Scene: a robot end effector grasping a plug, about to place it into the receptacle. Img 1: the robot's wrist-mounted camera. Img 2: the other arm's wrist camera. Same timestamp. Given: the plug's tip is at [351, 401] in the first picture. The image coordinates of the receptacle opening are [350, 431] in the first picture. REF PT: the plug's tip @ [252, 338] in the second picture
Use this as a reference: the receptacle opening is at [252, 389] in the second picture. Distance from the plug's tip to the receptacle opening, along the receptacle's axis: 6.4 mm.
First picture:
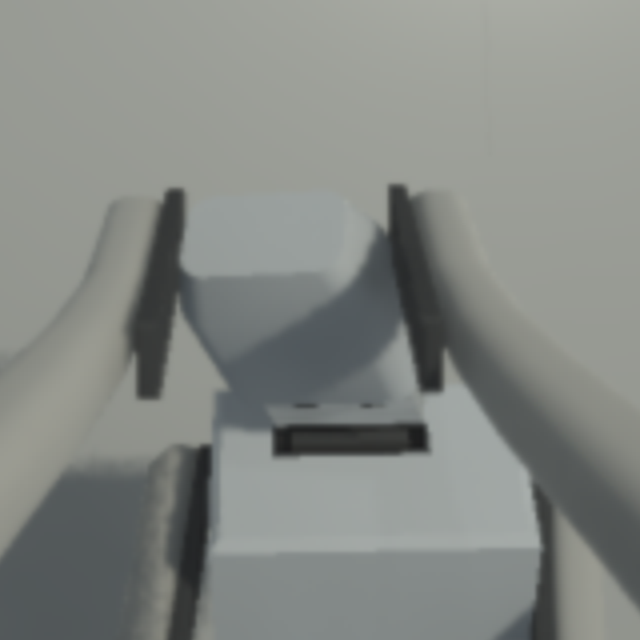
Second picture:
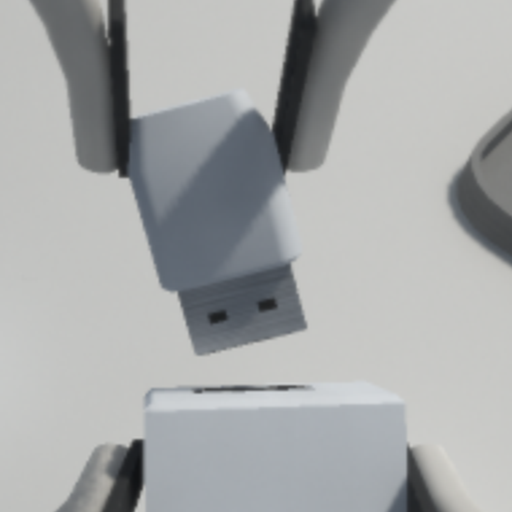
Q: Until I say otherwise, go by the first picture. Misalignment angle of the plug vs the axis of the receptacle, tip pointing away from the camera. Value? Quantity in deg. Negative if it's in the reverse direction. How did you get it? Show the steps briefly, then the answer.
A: Tip at [351, 401]
20 mm back along its center line: [294, 293]
If it were straight, that would be at [353, 245]
The difference has a component of 40.2 px nearer to the camera
At about 8.7 px/mm, that's 40.2 / 8.7 = 4.6 mm
Its rear end leans asin(4.6 / 20) = 13° that way, so its tip points further from the camera
Final answer: 13
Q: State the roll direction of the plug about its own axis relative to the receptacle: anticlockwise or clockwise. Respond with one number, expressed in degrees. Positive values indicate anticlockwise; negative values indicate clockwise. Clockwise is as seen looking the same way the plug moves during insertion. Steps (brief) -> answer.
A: Across its tip, its midline runs from [279, 403] to [425, 400]
Matched to the receptacle, that would run from [279, 414] to [425, 389]
So it's rolled about 9° clockwise
Final answer: -9
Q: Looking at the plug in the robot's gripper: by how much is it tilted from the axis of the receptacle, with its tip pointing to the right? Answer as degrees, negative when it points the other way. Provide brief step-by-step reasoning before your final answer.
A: Tip at [351, 401]
20 mm back along its center line: [294, 293]
If it were straight, that would be at [353, 245]
The difference has a component of 57.4 px to the left
At about 11.83 px/mm, that's 57.4 / 11.83 = 4.9 mm
Its rear end leans asin(4.9 / 20) = 14° that way, so its tip points to the right
Final answer: 14
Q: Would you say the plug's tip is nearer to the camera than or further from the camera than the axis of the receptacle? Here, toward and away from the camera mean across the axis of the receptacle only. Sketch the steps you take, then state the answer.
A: The first picture: tip at [351, 401], receptacle at [350, 431]
The second picture: tip at [252, 338], receptacle at [252, 389]
Let g be the gap along the axis, d the offset away from the first picture's camera, and s the offset to the right in the first picture
s ≈ 0.1 mm
In the first picture it looks 2.6 mm out along the axis: 0.62 g + 0.78 d = 2.6
In the second picture it looks 6.2 mm out along the axis: 1.0 g + 0.1 d = 6.2
Solving: g = 6.4 mm, d = -1.7 mm
Final answer: Nearer
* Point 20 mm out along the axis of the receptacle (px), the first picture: [352, 283]
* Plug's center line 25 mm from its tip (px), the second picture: [198, 141]
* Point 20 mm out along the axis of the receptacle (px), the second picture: [248, 228]
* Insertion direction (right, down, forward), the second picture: [0.02, 1.00, -0.02]
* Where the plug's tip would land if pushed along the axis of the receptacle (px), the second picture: [253, 390]
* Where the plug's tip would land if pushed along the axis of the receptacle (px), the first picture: [350, 446]
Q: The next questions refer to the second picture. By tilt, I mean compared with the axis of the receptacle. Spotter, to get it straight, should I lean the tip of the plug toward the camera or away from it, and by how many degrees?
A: Toward the camera, 14°
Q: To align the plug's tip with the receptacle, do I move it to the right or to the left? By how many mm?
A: Left, 0.1 mm
